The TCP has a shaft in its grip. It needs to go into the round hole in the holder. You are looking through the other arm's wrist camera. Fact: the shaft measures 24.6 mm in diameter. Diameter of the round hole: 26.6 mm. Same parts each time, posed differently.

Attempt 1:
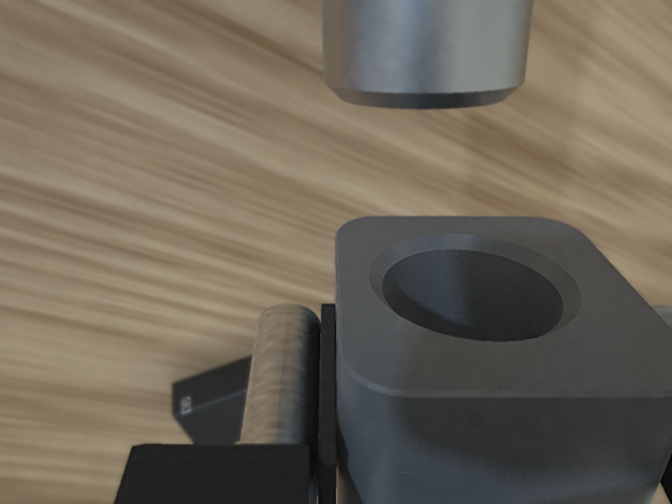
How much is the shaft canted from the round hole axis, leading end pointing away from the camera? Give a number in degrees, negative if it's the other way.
-4

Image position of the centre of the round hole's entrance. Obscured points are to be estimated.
(471, 279)

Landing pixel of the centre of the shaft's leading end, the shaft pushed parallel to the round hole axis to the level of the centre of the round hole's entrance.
(406, 277)

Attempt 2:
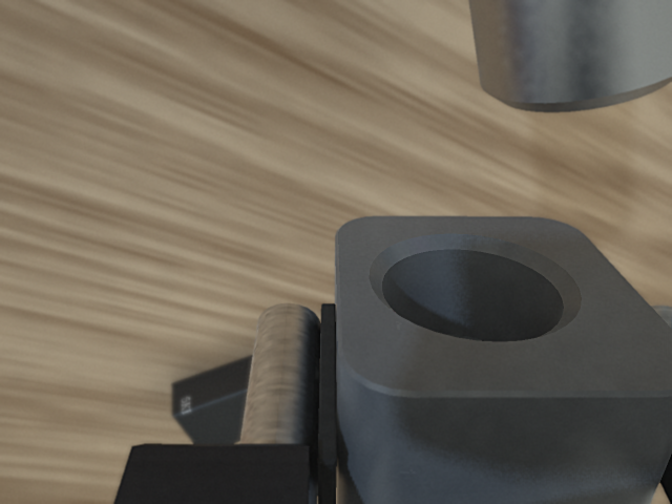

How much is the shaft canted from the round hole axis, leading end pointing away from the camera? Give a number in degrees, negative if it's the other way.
+9

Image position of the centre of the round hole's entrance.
(471, 279)

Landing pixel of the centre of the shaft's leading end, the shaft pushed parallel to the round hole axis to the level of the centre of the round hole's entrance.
(540, 280)

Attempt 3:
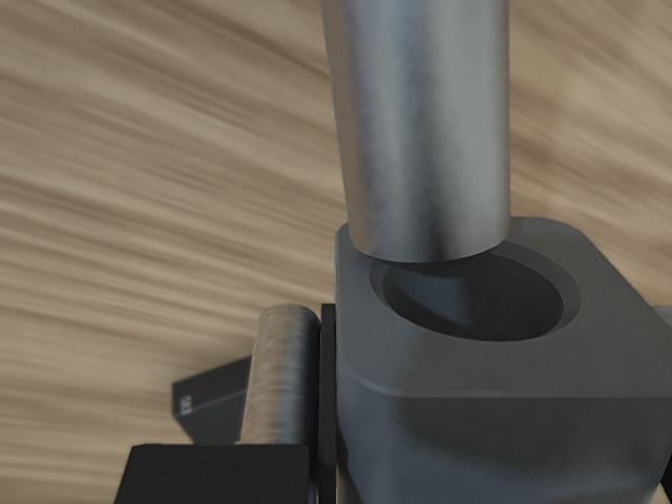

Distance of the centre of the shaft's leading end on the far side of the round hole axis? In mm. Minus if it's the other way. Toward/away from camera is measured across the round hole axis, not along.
+5.7

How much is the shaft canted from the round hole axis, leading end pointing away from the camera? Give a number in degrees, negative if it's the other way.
-3

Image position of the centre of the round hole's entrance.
(471, 279)

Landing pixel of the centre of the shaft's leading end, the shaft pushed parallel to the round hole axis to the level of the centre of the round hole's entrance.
(427, 255)

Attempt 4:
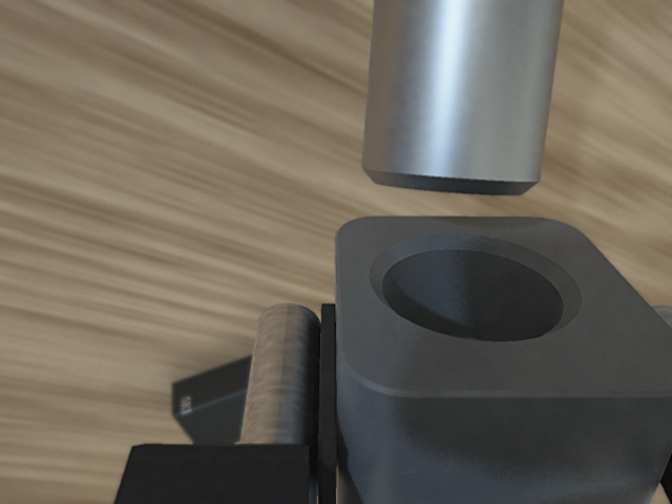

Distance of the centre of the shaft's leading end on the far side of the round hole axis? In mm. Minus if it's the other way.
+1.4

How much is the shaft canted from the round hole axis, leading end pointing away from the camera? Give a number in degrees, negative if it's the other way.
-18

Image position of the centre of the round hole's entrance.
(471, 279)

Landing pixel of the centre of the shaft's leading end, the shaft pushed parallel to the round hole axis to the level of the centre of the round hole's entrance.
(437, 269)

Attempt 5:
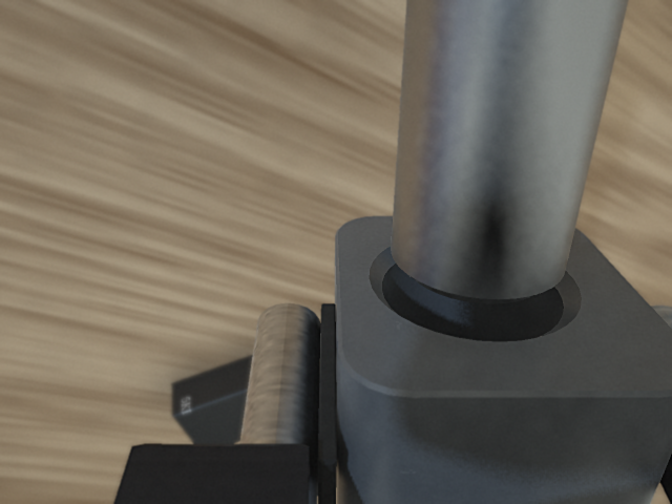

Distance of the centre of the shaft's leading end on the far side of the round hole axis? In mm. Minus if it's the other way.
0.0

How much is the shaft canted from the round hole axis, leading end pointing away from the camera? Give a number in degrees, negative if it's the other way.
0

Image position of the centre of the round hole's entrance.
(471, 279)

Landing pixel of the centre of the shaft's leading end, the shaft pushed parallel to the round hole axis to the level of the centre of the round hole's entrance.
(471, 279)

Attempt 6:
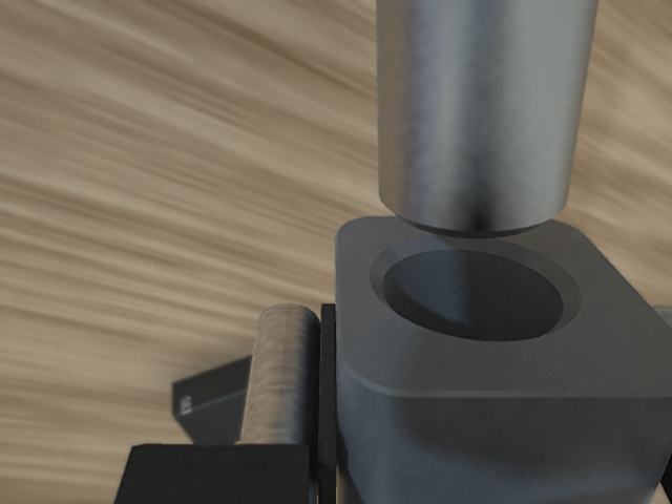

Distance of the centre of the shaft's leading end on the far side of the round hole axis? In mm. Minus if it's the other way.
-1.7

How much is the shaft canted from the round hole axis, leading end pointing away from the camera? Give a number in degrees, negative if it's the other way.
+1

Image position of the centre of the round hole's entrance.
(471, 279)

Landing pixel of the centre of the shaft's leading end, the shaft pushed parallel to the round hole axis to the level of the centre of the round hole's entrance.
(458, 283)

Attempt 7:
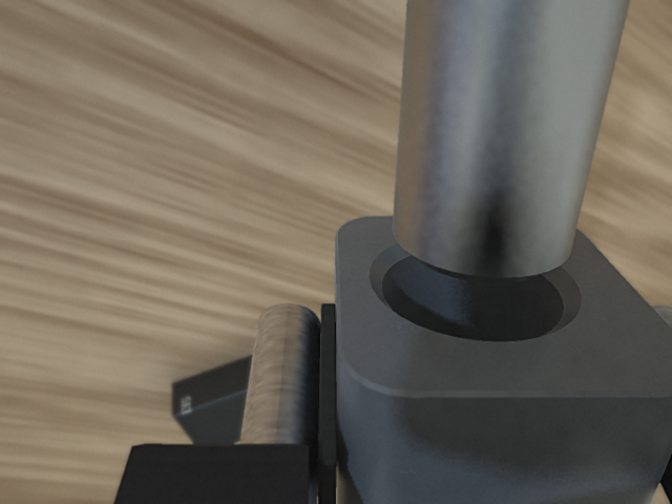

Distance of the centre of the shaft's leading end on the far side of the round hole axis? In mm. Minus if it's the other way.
-0.4

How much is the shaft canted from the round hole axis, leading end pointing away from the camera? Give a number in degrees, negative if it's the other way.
0

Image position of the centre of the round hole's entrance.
(471, 279)

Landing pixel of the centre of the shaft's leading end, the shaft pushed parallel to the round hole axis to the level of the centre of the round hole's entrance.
(472, 280)

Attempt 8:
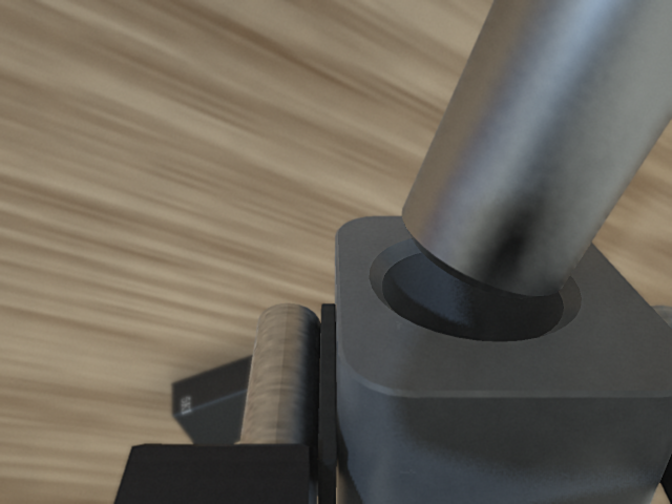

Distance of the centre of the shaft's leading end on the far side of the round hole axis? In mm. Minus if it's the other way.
-0.5

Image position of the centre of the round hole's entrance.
(471, 279)

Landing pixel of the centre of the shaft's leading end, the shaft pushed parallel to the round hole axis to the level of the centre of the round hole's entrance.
(471, 280)
